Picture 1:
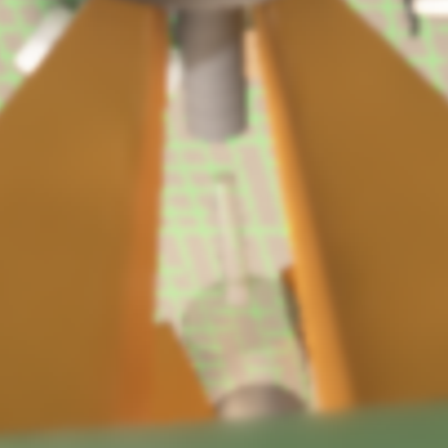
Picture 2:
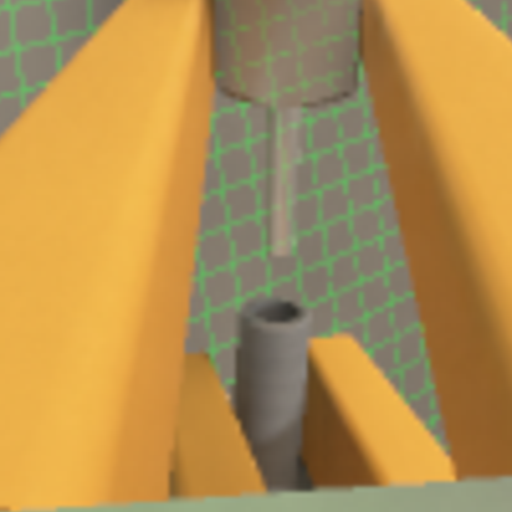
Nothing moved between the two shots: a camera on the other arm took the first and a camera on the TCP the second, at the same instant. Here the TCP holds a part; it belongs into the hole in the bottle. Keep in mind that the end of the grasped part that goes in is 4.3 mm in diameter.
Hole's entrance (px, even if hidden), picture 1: (217, 126)
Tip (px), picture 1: (222, 176)
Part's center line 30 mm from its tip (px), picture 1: (247, 353)
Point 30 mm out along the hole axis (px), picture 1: (227, 298)
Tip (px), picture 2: (279, 249)
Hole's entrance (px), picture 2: (275, 310)
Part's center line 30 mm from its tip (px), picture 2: (287, 22)
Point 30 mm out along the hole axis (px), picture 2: (292, 78)
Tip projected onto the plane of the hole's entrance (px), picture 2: (274, 312)
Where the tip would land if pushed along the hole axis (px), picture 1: (219, 127)
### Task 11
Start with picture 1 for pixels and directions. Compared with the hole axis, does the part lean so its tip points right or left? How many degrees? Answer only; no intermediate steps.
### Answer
Left, 4 degrees
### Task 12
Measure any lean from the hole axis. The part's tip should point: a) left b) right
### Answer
b
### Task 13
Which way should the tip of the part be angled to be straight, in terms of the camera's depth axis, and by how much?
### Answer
Toward the camera, 5°
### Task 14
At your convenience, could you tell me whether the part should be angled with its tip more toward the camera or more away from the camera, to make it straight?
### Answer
Toward
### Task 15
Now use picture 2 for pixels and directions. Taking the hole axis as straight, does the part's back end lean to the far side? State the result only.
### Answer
No
